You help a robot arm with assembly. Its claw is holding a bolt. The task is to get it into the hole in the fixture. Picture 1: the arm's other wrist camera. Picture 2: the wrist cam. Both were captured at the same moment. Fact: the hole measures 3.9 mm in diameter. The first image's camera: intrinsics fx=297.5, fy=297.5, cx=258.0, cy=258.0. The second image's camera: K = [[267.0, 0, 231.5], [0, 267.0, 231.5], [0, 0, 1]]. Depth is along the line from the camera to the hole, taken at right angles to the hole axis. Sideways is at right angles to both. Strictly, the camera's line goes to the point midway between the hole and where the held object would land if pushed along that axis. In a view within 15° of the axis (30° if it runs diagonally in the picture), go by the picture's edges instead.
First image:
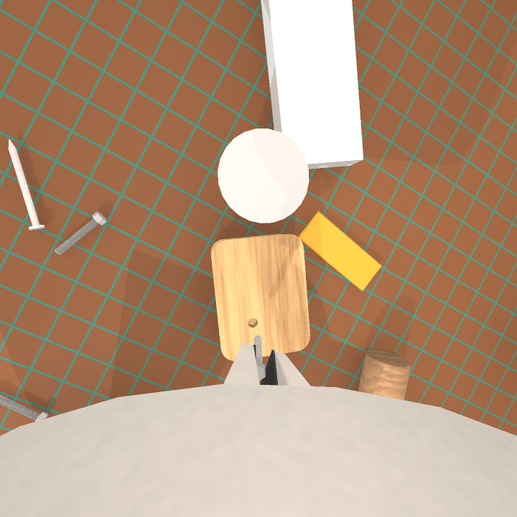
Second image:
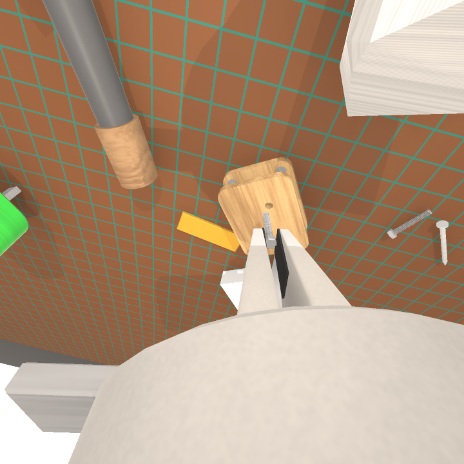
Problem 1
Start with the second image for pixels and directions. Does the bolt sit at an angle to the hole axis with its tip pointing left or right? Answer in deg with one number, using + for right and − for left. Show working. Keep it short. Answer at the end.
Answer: Tip at (265,214)
20 mm back along its center line: (269,240)
If it were straight, that would be at (262,246)
The difference has a component of 6.6 px right
At about 2.55 px/mm, that's 6.6 / 2.55 = 2.6 mm
Its rear end leans asin(2.6 / 20) = 7° that way, so its tip points left
Answer: -7
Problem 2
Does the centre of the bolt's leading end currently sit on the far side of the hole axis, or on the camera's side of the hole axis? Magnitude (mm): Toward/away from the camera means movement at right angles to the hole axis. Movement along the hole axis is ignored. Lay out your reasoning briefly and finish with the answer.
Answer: The second image: tip at (265,214), hole at (268,205)
The first image: tip at (257,338), hole at (252,322)
Let g be the gap along the axis, d the offset away from the second image's camera, and s the offset to the right in the second image
s ≈ -1.0 mm
In the second image it looks 4.1 mm out along the axis: 0.61 g + 0.8 d + 0.01 s = 4.1
In the first image it looks 5.9 mm out along the axis: 0.33 g - 0.71 d - 0.62 s = 5.9
Solving: g = 10.2 mm, d = -2.7 mm
Answer: Camera's side, 2.7 mm
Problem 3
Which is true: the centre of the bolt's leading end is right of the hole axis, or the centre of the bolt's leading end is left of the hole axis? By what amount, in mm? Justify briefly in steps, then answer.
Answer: Tip at (265,214), hole at (268,205)
Gap along the axis ≈ 10.2 mm
Pushed straight in, it lands at (267,201)
Its miss has a component of 2.1 px left
Scale that way ≈ 2.08 px/mm
Offset = 2.1 / 2.08 = 1.0 mm
Answer: Left, 1.0 mm
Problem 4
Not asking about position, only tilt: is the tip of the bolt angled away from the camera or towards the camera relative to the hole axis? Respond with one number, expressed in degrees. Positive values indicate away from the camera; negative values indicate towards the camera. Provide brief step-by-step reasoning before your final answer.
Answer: If it were straight, the bolt would be seen about 39° from end-on
It's seen about 31° from end-on
Its rear end leans 39 - 31 = 8° towards the camera, so its tip points away from the camera
Answer: 8
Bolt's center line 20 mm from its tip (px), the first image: (257,369)
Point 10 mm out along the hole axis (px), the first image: (256,331)
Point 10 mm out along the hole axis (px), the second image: (267,218)
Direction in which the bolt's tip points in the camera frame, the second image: [0.03, -0.56, 0.83]
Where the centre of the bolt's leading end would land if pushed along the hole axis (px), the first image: (253,329)
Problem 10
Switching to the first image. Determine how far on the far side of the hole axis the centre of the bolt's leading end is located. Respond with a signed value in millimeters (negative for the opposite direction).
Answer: 2.7
